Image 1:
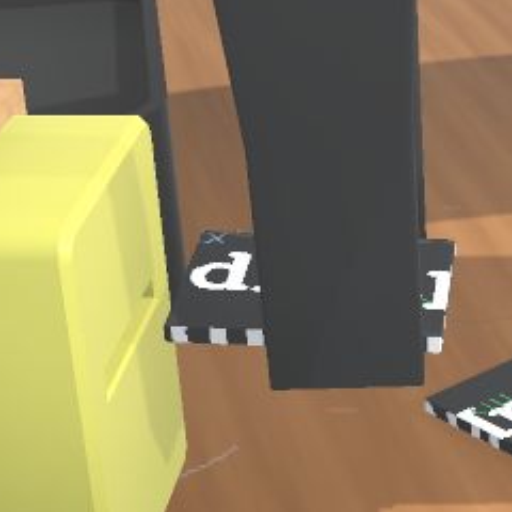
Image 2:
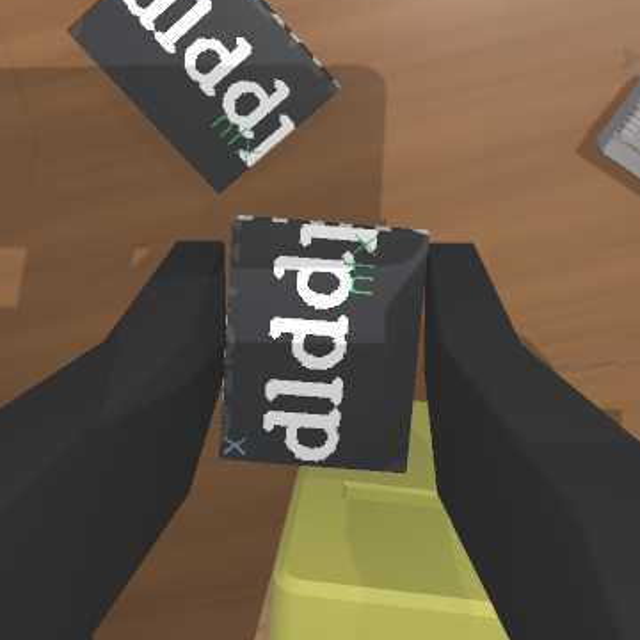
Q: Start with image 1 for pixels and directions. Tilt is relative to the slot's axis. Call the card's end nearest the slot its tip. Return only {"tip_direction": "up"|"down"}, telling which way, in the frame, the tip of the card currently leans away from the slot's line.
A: {"tip_direction": "up"}

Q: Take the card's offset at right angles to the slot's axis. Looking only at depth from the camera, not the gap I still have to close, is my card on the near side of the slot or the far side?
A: It's on the far side.

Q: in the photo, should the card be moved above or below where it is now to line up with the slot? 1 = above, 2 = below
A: 2

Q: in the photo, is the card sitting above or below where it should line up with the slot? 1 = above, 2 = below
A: 1
